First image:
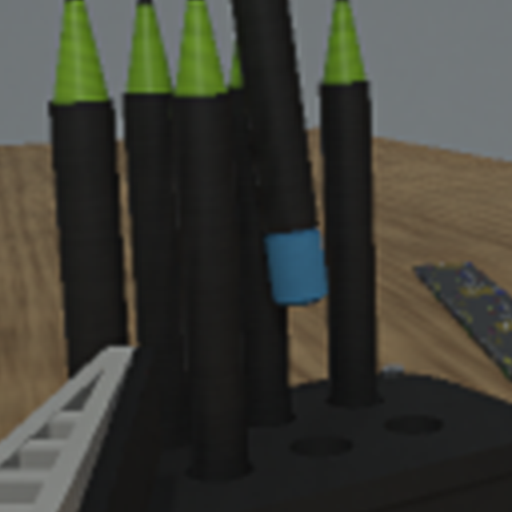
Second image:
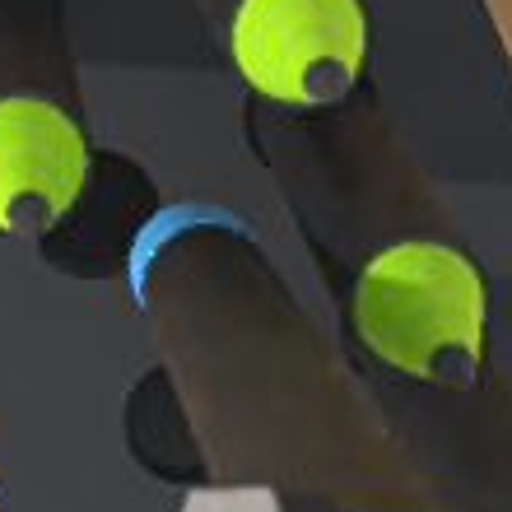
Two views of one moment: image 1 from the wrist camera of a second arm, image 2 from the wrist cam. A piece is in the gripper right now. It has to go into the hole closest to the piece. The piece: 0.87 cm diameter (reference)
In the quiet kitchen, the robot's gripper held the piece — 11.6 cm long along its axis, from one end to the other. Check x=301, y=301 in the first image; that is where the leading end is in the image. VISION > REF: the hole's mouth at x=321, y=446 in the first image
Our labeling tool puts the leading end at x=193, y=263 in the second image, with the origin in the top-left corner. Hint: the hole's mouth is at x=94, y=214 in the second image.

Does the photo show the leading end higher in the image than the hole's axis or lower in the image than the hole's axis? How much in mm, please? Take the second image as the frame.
Higher, 2 mm
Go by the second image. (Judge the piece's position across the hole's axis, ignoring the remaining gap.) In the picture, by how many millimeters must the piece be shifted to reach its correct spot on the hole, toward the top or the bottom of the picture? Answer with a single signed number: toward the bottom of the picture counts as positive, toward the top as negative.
+2 mm
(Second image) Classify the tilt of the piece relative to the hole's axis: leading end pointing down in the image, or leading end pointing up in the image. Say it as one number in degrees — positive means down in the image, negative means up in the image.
6
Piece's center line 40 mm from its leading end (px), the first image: x=265, y=42
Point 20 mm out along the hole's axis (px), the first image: x=316, y=319
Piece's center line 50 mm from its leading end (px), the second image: x=265, y=396
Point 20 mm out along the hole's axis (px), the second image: x=109, y=281
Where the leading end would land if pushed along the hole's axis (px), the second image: x=169, y=192
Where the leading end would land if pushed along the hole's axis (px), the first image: x=306, y=435
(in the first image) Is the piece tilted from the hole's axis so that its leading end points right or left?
Right
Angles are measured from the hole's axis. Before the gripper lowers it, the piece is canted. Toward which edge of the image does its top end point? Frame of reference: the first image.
Left
